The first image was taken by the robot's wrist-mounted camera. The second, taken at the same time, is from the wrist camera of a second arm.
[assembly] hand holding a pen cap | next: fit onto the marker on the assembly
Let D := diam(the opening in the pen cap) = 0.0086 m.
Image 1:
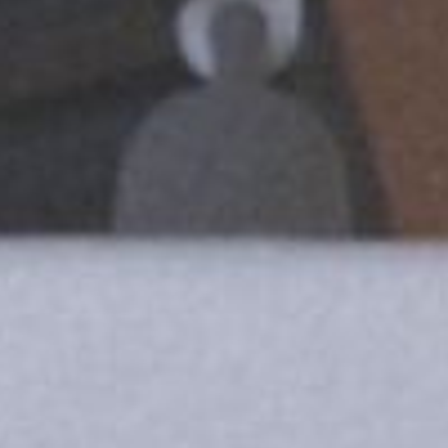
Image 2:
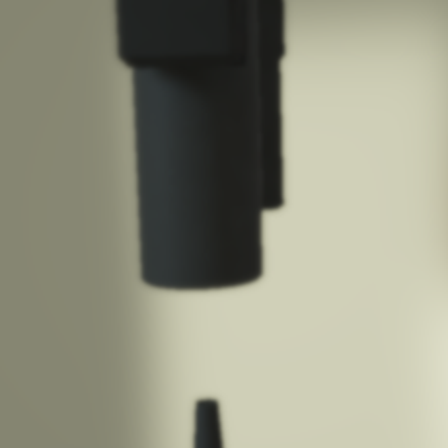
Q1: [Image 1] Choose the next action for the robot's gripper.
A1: It's lined up and straight, so slide it straight on.
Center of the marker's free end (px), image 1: [236, 96]
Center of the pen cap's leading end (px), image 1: [233, 184]
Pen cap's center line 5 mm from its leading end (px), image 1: [232, 227]
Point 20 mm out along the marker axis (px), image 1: [231, 254]
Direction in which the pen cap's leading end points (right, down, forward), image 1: [-0.06, -0.21, 0.98]
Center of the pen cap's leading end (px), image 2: [202, 278]
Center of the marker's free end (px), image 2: [206, 401]
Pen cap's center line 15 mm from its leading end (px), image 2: [196, 117]
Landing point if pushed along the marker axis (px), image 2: [206, 401]
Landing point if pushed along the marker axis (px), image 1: [236, 96]
